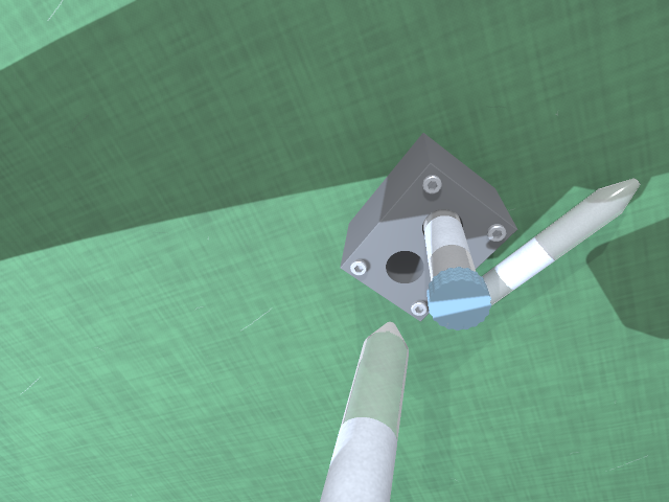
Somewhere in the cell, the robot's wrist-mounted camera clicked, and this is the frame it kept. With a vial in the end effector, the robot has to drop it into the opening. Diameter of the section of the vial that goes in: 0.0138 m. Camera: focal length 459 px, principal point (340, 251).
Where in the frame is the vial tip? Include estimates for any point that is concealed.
(390, 326)
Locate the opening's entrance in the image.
(404, 267)
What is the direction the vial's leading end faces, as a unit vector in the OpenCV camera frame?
[0.21, -0.45, 0.87]
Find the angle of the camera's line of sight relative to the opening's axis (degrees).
30°
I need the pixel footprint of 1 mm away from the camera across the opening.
2.2
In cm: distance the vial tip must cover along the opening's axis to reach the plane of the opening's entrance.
3.98 cm
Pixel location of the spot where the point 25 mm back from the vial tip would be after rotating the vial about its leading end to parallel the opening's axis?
(390, 382)
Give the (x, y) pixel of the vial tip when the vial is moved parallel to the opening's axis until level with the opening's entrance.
(391, 264)
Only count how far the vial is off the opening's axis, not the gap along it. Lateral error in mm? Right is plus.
-5.4 mm
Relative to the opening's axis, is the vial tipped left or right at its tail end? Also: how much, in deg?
left, 6°
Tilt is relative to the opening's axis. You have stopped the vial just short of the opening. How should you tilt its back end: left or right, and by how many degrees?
Right, 6°
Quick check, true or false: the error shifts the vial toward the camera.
True
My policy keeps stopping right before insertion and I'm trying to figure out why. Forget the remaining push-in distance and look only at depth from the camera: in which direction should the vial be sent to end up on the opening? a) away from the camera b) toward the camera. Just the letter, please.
a
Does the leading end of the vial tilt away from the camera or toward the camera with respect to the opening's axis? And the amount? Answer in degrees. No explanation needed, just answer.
away, 2°
